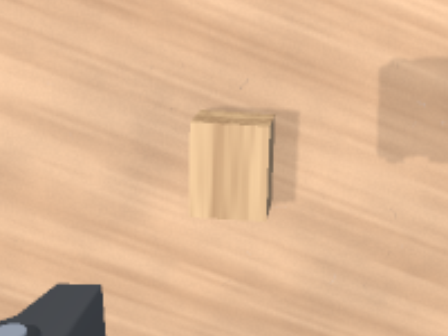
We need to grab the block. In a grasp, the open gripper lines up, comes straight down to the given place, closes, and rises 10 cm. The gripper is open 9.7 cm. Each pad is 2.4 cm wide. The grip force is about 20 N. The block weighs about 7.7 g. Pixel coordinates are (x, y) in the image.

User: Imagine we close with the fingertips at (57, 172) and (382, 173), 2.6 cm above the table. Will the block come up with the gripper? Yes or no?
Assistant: No
